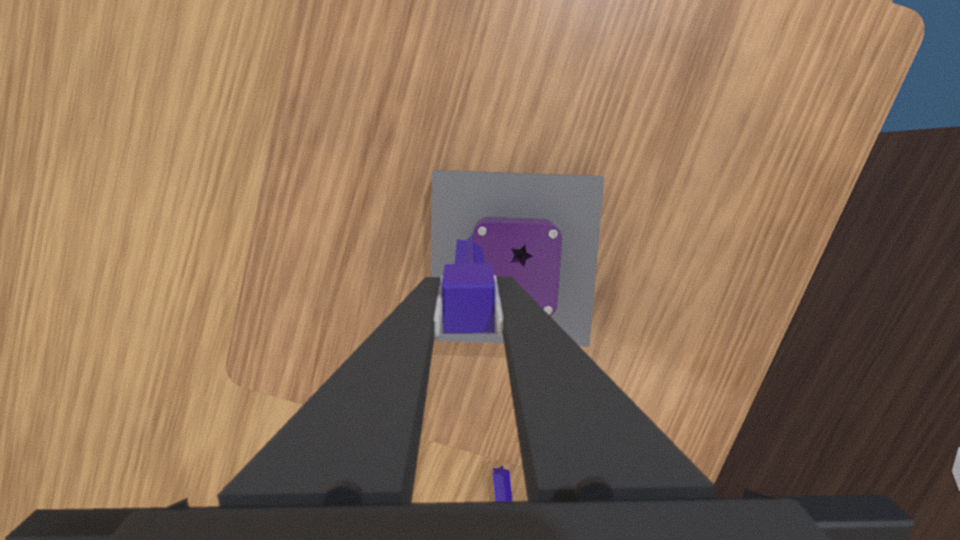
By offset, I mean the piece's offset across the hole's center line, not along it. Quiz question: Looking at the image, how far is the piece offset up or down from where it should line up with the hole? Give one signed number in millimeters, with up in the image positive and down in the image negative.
+11.6 mm
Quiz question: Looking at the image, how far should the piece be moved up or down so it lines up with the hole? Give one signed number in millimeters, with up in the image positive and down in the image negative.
-11.6 mm
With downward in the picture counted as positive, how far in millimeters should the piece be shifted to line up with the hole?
+11.6 mm
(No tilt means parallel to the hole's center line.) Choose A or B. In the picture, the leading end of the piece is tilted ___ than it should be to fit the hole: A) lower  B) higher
B
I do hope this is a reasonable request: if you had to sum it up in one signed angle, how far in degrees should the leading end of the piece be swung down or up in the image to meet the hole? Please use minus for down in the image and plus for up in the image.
-5°
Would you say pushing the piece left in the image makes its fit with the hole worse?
Yes
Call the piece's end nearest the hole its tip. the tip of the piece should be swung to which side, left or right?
right
